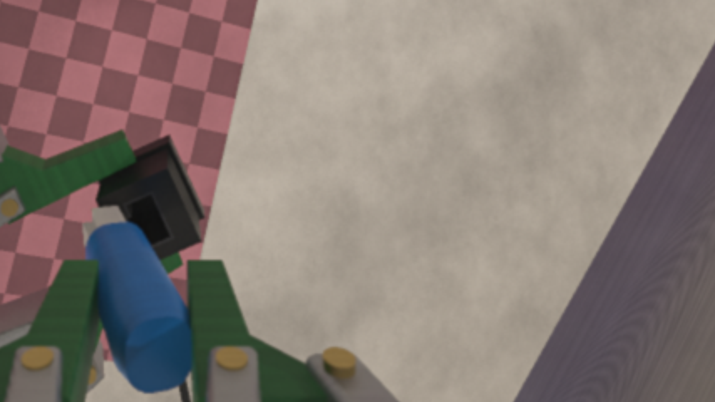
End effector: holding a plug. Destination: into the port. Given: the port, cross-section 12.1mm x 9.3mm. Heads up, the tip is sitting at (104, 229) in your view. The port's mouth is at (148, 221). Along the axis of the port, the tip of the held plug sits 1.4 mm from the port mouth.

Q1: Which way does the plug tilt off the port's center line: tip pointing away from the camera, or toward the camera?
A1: away
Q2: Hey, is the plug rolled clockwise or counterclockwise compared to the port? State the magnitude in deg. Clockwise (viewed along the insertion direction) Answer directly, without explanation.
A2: clockwise, 24°
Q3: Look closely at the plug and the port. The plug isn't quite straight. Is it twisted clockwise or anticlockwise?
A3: clockwise
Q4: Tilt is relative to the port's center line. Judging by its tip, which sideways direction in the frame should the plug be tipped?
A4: Right
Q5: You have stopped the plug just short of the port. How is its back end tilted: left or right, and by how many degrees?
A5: Right, 14°
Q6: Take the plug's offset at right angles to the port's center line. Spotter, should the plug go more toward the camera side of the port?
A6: Yes
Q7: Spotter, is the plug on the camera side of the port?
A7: No
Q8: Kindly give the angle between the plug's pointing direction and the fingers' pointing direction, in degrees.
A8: 15°
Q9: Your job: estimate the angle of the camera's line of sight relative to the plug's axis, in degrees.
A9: 23°
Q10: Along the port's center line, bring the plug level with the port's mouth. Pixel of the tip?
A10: (105, 227)
